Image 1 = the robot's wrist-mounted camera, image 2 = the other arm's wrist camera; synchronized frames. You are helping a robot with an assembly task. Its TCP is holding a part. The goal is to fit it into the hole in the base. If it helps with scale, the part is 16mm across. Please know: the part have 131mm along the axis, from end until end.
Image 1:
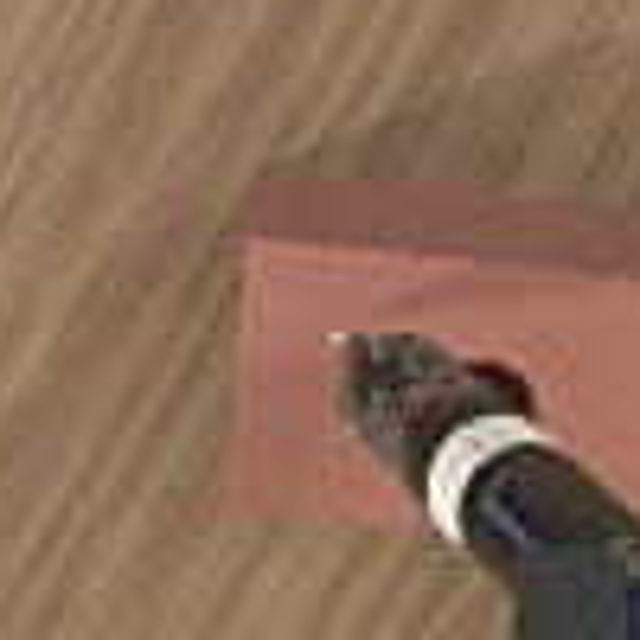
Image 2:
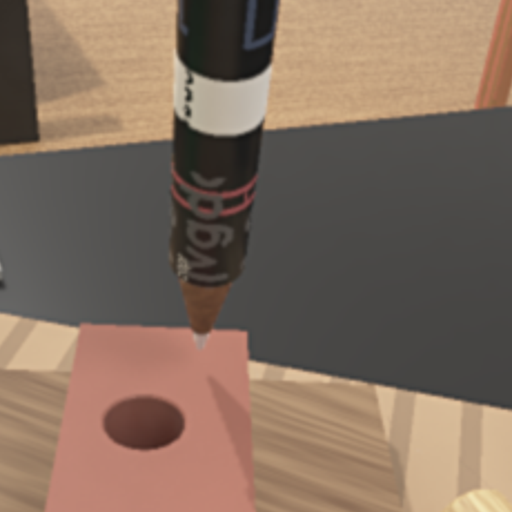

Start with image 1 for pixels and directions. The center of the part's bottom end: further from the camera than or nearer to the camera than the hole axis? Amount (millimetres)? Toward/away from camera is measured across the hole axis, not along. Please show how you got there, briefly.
Image 1: leading end at [340, 336], hole at [479, 420]
Image 2: leading end at [199, 347], hole at [144, 421]
Let g be the gap along the axis, d the offset away from image 1's camera, and s the offset to the right in image 1
s ≈ -17.8 mm
In image 1 it looks -16.3 mm out along the axis: 0.3 g + 0.95 d + 0.09 s = -16.3
In image 2 it looks 17.3 mm out along the axis: 0.76 g - 0.13 d - 0.64 s = 17.3
Solving: g = 4.9 mm, d = -17.0 mm
So: Nearer, 17.0 mm

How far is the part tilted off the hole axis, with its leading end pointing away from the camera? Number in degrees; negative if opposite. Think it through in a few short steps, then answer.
Leading end at [340, 336]
50 mm back along its center line: [451, 442]
If it were straight, that would be at [347, 443]
The difference has a component of 19.5 px further from the camera
At about 7.89 px/mm, that's 19.5 / 7.89 = 2.5 mm
Its rear end leans asin(2.5 / 50) = 3° that way, so its leading end points nearer to the camera
So: -3

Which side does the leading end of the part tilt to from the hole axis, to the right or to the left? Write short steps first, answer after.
Leading end at [340, 336]
50 mm back along its center line: [451, 442]
If it were straight, that would be at [347, 443]
The difference has a component of 103.2 px to the right
At about 8.28 px/mm, that's 103.2 / 8.28 = 12.5 mm
Its rear end leans asin(12.5 / 50) = 14° that way, so its leading end points to the left
So: Left
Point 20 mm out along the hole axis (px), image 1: [490, 462]
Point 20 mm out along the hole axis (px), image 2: [143, 346]
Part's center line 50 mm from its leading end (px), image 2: [214, 176]
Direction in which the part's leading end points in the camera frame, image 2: [-0.09, 0.53, 0.84]
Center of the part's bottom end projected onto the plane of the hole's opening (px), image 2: [199, 363]
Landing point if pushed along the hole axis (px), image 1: [340, 328]

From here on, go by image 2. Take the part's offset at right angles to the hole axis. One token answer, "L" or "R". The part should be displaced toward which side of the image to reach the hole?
L

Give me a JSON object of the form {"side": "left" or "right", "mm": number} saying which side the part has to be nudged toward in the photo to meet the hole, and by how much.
{"side": "left", "mm": 12.2}

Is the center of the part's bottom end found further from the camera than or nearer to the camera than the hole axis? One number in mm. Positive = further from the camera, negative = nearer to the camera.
+21.4

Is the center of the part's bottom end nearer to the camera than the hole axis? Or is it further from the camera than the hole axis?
Further
